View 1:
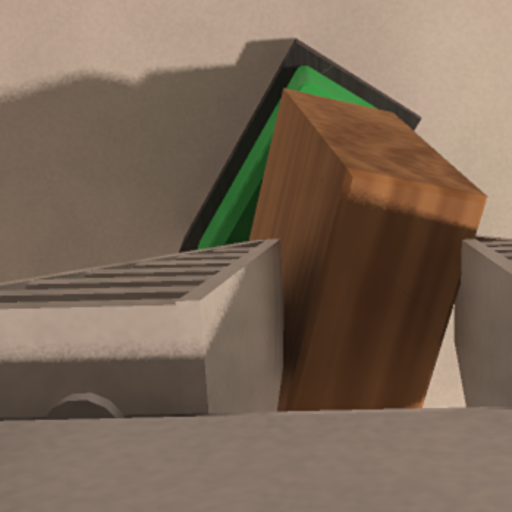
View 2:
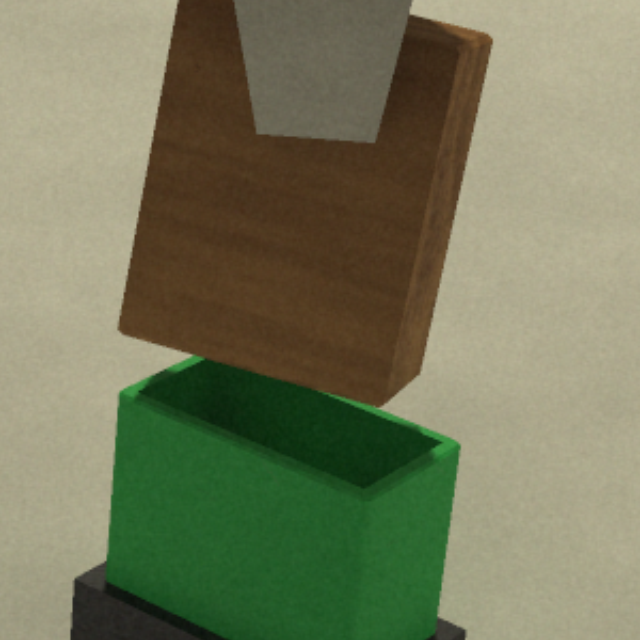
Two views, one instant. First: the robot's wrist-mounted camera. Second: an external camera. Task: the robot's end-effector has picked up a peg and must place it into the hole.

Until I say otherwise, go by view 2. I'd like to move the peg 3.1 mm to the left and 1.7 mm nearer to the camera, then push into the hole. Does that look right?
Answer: No. That move goes the wrong way. Swing the peg's rear end 5.4° to the left and 8.8° nearer to the camera, pivoting on its leading end. Turn it 17.1° clockwise, as seen from its rear end. Shift the peg 3.1 mm to the right and 1.7 mm nearer to the camera. Then guide it straight in.

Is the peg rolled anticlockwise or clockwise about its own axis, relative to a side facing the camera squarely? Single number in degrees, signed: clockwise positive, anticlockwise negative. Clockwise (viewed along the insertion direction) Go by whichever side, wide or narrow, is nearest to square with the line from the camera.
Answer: +15.3

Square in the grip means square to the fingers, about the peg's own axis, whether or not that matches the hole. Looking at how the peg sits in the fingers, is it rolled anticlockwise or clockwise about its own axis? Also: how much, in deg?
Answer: 16.3° clockwise
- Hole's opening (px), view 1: (300, 221)
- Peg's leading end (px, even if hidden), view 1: (310, 210)
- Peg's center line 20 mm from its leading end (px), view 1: (338, 256)
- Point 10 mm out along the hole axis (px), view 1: (301, 236)
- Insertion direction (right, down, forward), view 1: [-0.07, -0.36, 0.93]
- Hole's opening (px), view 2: (289, 416)
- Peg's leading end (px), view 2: (269, 357)
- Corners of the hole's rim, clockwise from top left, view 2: (136, 391), (220, 351), (443, 442), (364, 489)
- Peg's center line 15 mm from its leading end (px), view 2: (293, 238)
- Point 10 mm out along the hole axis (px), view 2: (296, 342)
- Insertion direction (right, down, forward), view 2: [-0.10, 0.90, 0.41]
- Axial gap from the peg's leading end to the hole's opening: 6.9 mm
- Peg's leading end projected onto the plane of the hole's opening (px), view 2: (264, 408)
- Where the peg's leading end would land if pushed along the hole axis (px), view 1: (309, 201)
